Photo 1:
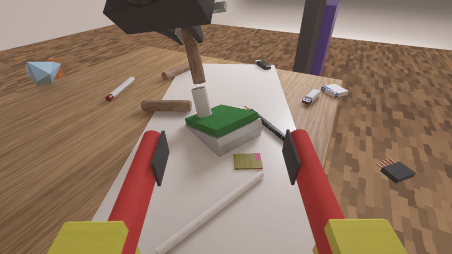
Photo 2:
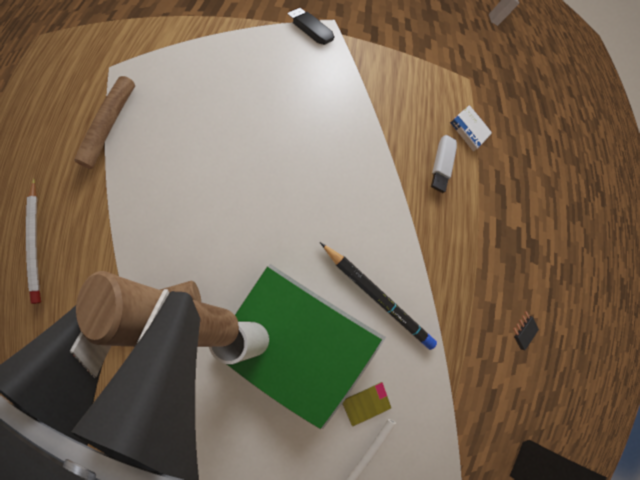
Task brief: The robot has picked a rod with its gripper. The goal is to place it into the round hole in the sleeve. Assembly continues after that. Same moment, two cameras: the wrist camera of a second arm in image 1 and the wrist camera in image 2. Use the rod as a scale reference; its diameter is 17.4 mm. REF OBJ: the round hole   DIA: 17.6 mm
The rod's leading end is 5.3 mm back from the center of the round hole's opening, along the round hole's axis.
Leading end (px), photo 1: (199, 83)
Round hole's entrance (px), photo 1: (198, 88)
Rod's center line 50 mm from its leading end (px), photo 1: (191, 44)
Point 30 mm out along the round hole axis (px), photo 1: (193, 65)
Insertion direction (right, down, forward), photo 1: [0.18, 0.91, 0.36]
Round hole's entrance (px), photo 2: (227, 342)
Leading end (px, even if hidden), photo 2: (222, 327)
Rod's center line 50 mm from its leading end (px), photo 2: (155, 318)
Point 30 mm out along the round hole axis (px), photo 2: (196, 346)
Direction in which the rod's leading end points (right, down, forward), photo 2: [0.09, 0.32, 0.94]
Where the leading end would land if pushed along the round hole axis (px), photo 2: (226, 327)
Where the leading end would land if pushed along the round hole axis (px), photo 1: (200, 86)
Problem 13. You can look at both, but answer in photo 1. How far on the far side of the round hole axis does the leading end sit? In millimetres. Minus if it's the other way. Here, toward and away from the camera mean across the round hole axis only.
6.6
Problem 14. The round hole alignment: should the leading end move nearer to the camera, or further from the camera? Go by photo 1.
Nearer
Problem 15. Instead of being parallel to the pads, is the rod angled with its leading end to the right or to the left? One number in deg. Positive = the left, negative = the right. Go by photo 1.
-5
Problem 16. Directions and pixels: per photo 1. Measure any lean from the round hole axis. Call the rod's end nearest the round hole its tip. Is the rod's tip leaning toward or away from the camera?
It's leaning toward the camera.
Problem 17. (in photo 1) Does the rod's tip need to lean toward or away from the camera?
It needs to lean away from the camera.
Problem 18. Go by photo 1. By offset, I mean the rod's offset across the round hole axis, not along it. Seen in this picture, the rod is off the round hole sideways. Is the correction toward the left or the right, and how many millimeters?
Toward the left, 3.2 mm
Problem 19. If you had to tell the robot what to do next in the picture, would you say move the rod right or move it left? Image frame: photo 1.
I'd say move it left.
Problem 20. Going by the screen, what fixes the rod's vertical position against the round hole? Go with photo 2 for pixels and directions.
Bring it lower
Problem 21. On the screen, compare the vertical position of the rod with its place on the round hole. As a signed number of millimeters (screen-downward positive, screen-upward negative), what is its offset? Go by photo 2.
-7.3 mm
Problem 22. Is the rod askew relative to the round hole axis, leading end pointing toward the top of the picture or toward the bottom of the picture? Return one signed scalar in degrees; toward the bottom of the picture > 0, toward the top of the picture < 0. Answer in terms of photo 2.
3
